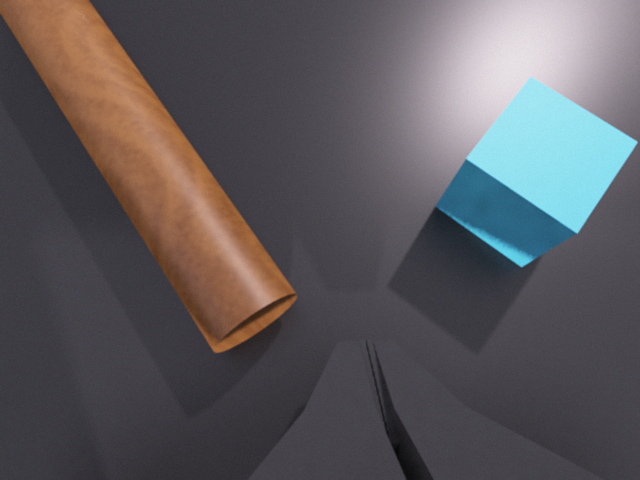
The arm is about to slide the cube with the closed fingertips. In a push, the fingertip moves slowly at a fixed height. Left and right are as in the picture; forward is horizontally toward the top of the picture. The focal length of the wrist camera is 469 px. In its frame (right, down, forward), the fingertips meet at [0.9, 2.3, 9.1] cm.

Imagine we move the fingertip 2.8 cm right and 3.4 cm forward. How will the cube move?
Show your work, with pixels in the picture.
The push goes from [365, 356] to [489, 194].
In the picture, it goes mostly up.
The center of mass is at [525, 177].
The push's line passes left of the center of mass.
Pushing up, left of the center of mass, turns it clockwise.
Answer: It slides, and turns clockwise by about 5° (seen from above).

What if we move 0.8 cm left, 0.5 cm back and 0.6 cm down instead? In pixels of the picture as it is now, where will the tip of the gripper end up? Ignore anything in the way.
[322, 382]
